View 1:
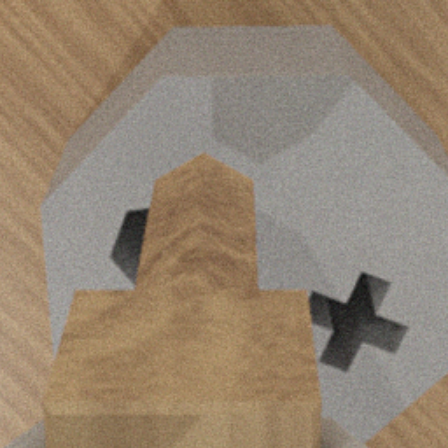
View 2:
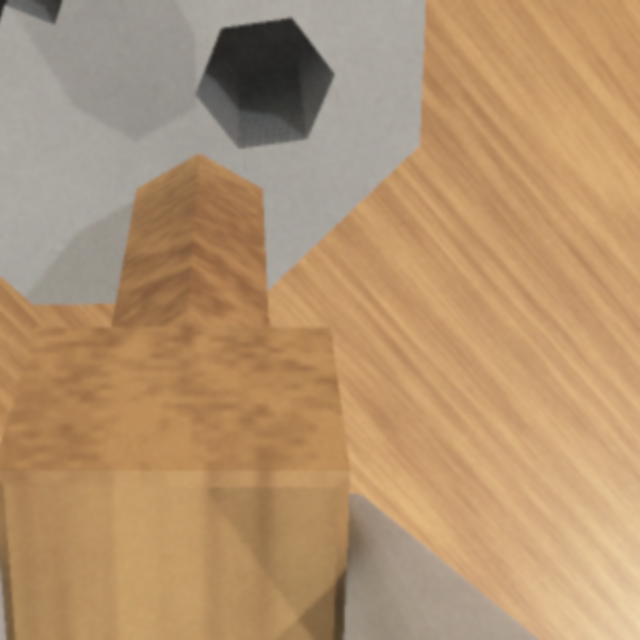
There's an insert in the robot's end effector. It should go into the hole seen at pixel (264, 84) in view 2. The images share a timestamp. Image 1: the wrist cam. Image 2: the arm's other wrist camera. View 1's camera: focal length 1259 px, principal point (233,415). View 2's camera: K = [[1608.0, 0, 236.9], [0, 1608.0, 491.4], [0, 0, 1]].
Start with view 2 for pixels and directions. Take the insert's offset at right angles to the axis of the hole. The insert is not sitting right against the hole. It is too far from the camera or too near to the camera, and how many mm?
Too far from the camera, by 16 mm.
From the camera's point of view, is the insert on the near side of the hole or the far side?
The far side.
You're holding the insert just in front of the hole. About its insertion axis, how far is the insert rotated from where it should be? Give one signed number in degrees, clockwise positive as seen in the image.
-22°
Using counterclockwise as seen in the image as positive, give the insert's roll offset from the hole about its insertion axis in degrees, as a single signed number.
22
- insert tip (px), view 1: (204,207)
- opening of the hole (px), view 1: (160,250)
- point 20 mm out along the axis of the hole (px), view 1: (155,286)
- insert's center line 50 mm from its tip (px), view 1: (197,312)
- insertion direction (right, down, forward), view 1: [0.00, -0.47, 0.88]
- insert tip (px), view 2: (200,223)
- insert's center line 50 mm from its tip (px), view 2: (191,357)
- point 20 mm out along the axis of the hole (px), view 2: (267,118)
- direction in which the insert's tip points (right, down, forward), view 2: [0.00, -0.47, 0.88]
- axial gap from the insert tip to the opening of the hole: 19 mm
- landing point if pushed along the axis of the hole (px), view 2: (202,184)
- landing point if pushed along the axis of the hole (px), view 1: (206,176)
